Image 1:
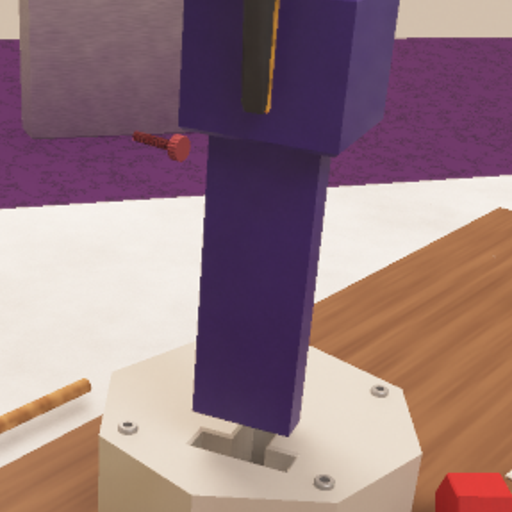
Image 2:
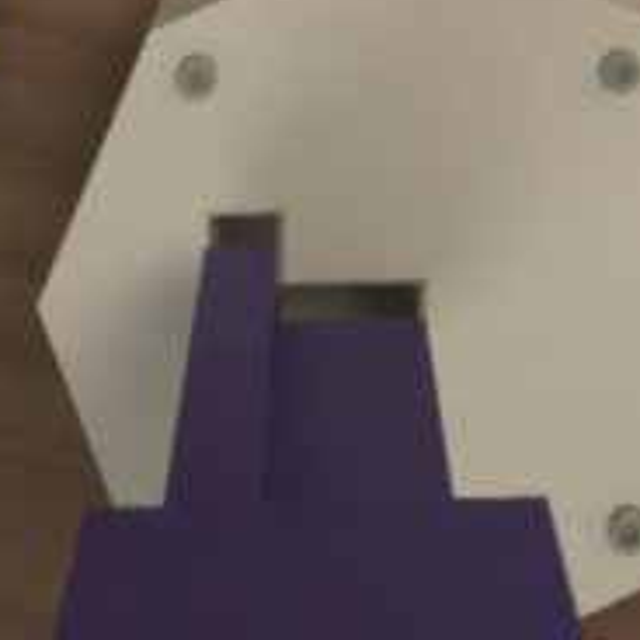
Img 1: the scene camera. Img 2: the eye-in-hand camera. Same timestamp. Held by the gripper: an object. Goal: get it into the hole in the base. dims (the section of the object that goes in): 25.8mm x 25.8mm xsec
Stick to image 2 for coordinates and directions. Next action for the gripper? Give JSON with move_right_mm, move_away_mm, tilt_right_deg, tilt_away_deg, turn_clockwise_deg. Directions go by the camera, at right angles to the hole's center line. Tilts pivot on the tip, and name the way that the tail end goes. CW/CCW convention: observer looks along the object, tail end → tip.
{"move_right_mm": 0.0, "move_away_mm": 0.0, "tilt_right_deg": 0, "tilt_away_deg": 0, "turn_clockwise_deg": 0}
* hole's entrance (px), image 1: (255, 433)
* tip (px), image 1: (258, 403)
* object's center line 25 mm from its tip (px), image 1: (266, 314)
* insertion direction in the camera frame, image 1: [-0.07, 0.87, 0.48]
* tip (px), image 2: (315, 359)
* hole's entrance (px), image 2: (315, 327)
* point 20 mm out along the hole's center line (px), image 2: (315, 400)
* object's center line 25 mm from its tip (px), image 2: (315, 460)
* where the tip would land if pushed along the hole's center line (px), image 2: (315, 327)
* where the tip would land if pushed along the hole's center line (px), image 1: (255, 433)
